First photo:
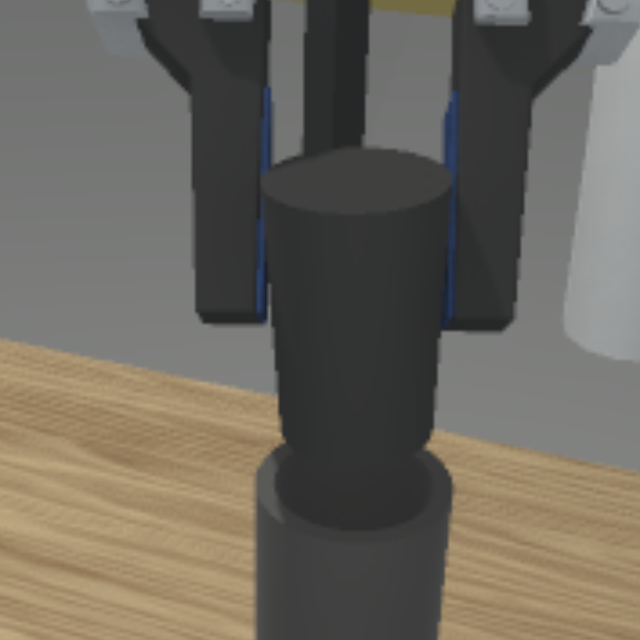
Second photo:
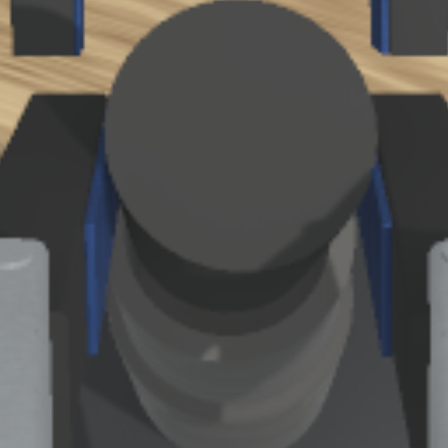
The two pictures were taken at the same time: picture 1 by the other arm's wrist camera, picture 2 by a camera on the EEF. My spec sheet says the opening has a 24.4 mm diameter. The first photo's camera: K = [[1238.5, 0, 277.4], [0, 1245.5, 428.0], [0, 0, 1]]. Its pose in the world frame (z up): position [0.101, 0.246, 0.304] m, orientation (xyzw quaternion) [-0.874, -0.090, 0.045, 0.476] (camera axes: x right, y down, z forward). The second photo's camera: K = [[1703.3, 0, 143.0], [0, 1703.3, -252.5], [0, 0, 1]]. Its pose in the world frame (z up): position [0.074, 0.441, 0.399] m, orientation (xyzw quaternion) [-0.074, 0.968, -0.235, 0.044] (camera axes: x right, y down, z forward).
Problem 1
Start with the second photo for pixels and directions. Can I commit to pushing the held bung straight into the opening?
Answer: No. Swing the held bung's top 2 degrees left, pivoting on its tip. Then guide it straight in.
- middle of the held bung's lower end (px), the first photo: (356, 425)
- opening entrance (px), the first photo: (353, 481)
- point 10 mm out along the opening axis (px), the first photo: (356, 426)
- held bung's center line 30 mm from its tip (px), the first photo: (355, 234)
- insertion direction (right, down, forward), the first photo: [-0.01, 0.84, 0.54]
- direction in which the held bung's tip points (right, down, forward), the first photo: [0.04, 0.86, 0.51]
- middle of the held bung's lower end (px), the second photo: (226, 208)
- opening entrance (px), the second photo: (226, 227)
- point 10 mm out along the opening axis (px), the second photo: (226, 208)
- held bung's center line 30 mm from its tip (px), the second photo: (237, 148)
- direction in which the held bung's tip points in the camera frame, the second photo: [0.01, 0.43, 0.90]
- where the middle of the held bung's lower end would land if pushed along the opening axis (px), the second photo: (226, 227)
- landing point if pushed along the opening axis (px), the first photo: (353, 482)
